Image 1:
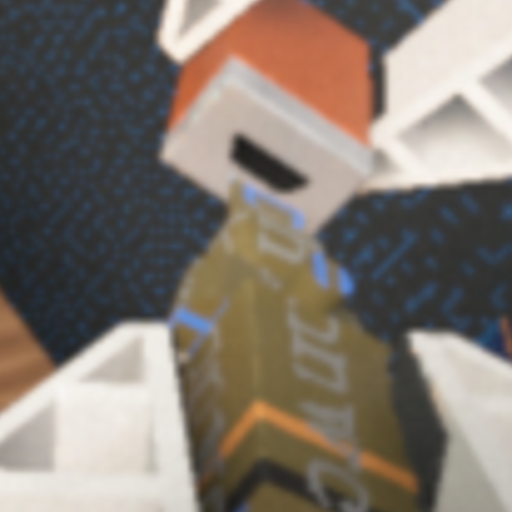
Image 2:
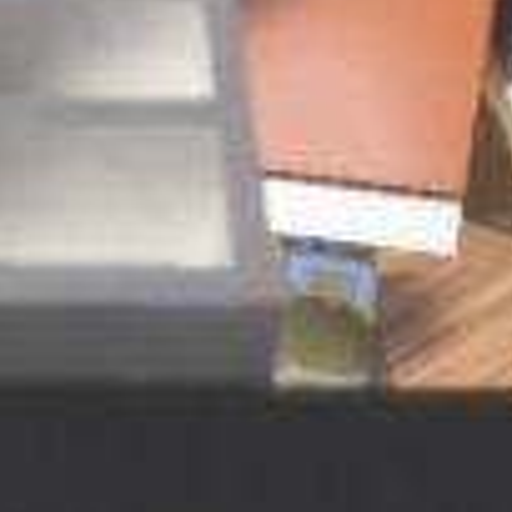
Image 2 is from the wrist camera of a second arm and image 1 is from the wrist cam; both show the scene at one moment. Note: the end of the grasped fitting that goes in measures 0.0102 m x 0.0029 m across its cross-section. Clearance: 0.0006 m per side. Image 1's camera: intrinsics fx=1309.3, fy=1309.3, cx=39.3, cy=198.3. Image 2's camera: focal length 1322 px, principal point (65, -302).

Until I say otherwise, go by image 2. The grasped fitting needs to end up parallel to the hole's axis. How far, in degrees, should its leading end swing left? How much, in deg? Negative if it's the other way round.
-5

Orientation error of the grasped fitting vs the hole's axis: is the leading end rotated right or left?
Left
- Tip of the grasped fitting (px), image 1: (260, 202)
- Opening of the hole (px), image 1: (265, 167)
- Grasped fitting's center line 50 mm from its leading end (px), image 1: (288, 498)
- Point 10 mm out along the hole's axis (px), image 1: (261, 207)
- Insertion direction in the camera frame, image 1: [0.20, -0.50, 0.85]
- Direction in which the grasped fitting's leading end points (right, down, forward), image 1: [0.10, -0.50, 0.86]
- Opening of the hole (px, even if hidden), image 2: (330, 182)
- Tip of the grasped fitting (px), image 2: (324, 245)
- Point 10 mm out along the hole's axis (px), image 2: (322, 257)
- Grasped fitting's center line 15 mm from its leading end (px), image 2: (326, 358)
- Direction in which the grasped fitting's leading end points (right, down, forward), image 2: [-0.09, -0.93, -0.37]
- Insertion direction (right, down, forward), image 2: [-0.01, -0.90, -0.43]
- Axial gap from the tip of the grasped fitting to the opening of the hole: 9 mm
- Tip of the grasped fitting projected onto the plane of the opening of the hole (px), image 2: (330, 180)
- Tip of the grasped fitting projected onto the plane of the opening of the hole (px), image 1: (264, 168)
